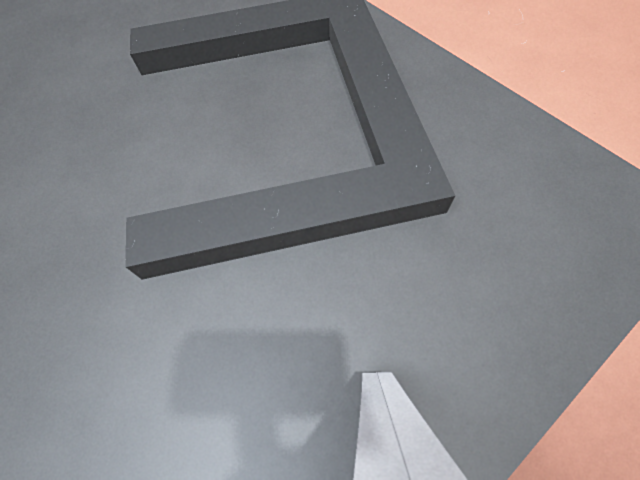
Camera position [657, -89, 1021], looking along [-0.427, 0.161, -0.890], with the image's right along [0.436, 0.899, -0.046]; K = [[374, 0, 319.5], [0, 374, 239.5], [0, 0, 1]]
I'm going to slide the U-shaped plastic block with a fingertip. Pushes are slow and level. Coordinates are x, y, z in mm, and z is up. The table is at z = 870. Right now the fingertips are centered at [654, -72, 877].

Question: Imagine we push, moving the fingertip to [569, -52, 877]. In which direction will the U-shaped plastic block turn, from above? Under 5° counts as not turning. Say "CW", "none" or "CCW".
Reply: none

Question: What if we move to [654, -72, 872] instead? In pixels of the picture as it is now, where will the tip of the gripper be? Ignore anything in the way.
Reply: [373, 398]

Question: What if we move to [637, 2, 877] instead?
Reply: [516, 271]
